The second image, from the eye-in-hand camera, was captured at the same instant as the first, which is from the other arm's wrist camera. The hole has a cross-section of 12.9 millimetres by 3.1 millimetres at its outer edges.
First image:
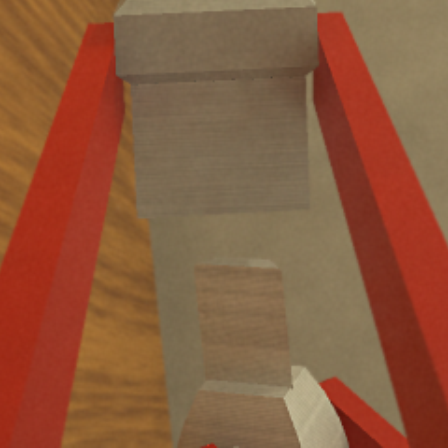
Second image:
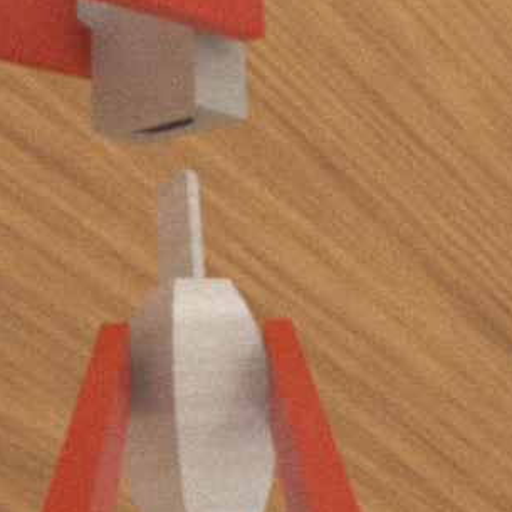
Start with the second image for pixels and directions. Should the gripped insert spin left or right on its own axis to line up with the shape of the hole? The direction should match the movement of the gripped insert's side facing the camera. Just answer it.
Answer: Right
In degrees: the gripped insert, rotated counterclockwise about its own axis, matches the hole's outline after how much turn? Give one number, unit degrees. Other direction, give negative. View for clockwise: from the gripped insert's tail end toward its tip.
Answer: -23
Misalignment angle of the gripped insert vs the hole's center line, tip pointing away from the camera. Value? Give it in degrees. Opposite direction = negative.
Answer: 2
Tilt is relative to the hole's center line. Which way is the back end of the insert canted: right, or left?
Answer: It's canted right.
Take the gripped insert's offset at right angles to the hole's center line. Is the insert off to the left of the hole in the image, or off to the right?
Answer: It's off to the right.
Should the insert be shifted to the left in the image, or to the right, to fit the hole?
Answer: It should be shifted to the left.
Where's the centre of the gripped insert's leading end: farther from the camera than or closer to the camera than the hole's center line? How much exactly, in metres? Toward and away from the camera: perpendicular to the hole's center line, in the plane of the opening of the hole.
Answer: 0.0012 m closer
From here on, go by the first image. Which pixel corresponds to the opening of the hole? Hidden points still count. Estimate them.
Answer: (223,199)
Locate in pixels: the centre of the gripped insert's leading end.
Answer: (240,262)
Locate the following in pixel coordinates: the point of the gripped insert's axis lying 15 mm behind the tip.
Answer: (252,375)
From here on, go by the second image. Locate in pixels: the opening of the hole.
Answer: (167,126)
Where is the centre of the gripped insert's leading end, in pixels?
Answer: (178,179)
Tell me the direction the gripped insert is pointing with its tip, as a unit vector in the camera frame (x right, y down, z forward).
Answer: [-0.07, -0.97, 0.22]
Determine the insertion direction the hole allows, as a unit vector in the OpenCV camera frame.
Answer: [-0.03, -0.98, 0.19]
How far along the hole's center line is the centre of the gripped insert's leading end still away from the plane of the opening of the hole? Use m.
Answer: 0.0082 m
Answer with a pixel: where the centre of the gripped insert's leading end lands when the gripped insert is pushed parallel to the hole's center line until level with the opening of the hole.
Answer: (177,124)
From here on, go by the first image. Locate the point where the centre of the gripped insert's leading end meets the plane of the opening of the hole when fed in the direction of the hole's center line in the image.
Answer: (238,198)
